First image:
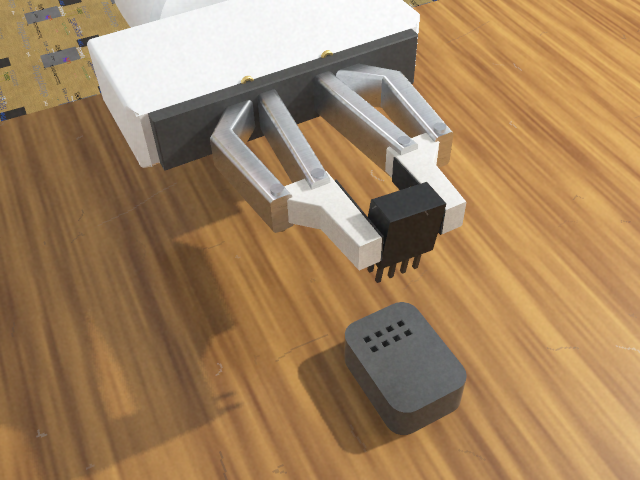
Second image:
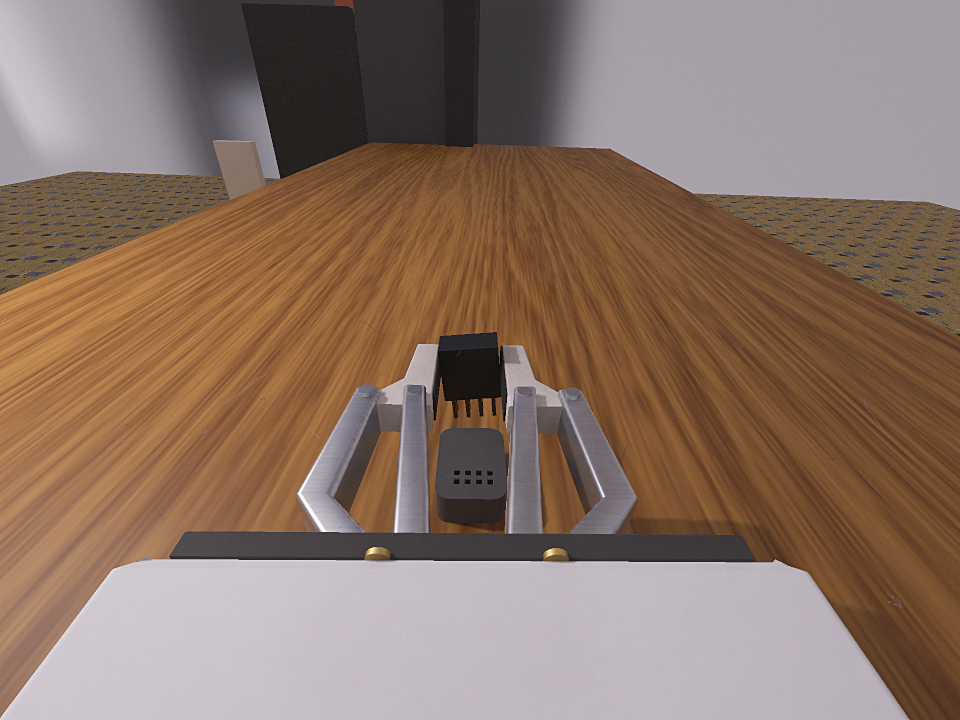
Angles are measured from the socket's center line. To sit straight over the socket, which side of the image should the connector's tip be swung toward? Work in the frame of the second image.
Left
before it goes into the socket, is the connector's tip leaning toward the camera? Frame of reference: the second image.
yes
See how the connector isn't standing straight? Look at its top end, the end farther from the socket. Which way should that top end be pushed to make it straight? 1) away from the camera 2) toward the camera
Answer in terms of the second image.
2
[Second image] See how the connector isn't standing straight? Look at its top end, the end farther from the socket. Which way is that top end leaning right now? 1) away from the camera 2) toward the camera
1
